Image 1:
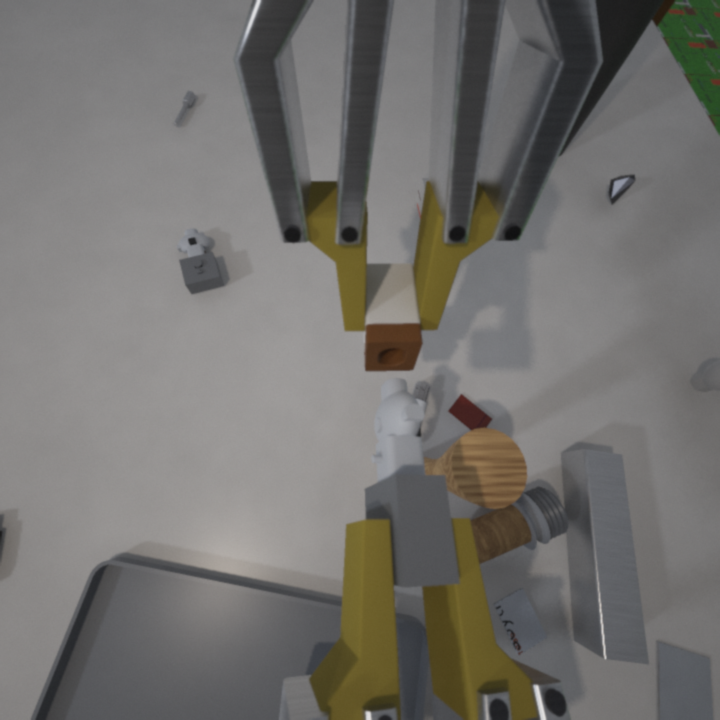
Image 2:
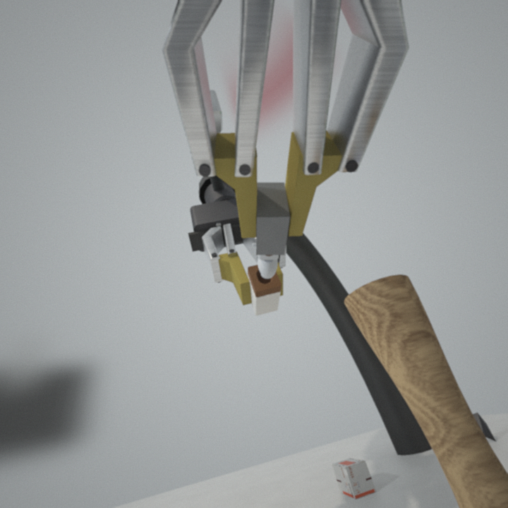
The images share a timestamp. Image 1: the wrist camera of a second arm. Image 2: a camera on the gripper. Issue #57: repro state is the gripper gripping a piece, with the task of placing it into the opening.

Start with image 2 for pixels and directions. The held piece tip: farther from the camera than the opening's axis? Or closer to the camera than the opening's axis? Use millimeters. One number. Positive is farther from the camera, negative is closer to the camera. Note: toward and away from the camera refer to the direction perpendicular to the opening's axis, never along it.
-3.2

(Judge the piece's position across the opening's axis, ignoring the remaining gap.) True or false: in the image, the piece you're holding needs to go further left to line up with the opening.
True

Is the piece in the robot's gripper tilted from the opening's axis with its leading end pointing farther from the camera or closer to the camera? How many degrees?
0°

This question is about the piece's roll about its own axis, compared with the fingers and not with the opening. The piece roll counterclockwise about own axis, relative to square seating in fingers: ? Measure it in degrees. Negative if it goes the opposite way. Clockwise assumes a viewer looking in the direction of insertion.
-3

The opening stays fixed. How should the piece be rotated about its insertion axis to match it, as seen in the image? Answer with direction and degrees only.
counterclockwise 16 degrees

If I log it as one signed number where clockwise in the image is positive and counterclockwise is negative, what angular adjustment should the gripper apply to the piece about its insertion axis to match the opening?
-16°
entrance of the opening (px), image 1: (391, 357)
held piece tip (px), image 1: (393, 384)
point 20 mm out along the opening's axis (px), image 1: (396, 411)
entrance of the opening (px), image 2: (264, 275)
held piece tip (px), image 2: (266, 272)
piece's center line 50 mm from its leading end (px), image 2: (270, 212)
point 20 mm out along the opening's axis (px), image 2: (265, 257)
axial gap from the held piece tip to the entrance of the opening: 8.7 mm
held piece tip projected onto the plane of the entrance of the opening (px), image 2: (266, 279)
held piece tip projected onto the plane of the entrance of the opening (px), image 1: (391, 362)
